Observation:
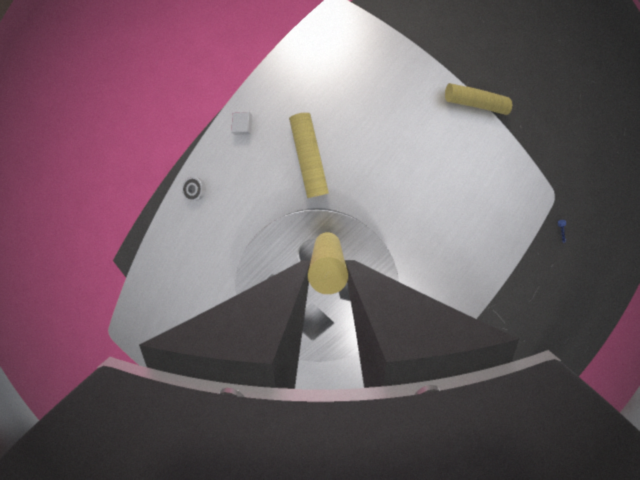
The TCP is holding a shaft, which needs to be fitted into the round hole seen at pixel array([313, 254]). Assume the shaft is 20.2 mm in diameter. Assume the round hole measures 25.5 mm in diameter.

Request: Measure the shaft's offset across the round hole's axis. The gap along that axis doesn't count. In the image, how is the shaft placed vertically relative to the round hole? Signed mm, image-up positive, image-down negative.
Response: +12.4 mm
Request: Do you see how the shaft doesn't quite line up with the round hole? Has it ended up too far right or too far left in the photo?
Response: It's ended up too far right.
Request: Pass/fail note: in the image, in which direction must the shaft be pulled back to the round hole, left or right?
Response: Left
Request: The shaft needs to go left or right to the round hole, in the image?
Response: Left
